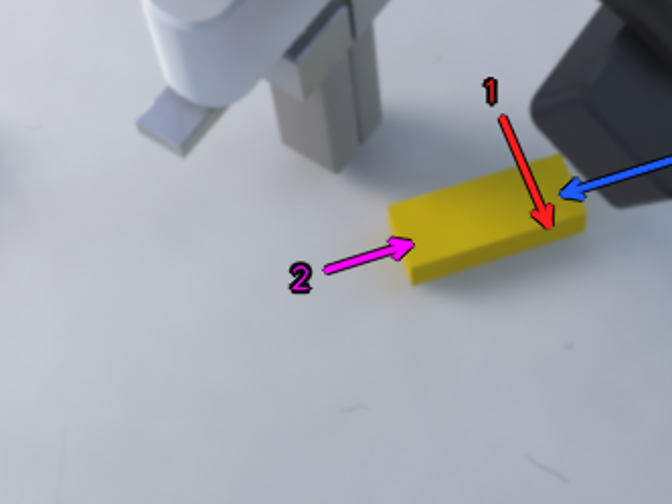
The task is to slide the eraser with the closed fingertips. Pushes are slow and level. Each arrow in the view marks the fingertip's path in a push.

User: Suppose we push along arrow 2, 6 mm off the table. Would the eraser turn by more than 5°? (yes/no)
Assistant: no
